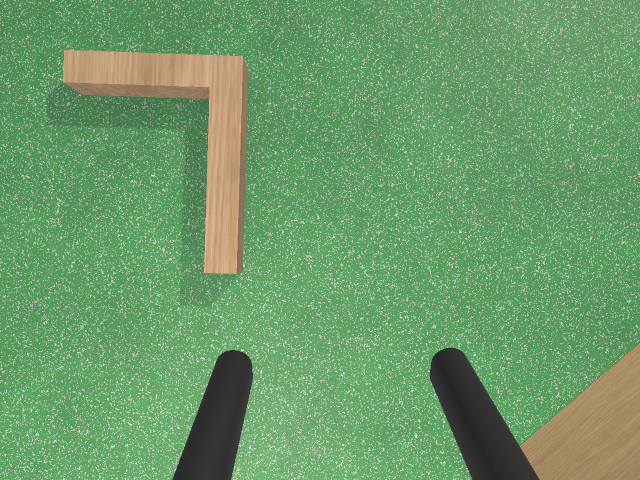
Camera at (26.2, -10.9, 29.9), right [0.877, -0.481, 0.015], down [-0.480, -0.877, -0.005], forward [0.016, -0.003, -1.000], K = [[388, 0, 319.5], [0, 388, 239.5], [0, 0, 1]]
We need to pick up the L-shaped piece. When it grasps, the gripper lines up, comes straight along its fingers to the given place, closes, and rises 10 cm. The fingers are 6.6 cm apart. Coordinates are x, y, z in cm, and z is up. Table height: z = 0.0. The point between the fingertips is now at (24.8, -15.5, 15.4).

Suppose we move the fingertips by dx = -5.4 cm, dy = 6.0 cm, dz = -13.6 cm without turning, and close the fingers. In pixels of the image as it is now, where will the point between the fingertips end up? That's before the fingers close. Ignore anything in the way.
(222, 270)

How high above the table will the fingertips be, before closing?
1.9 cm

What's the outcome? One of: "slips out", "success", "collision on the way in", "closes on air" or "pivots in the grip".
success
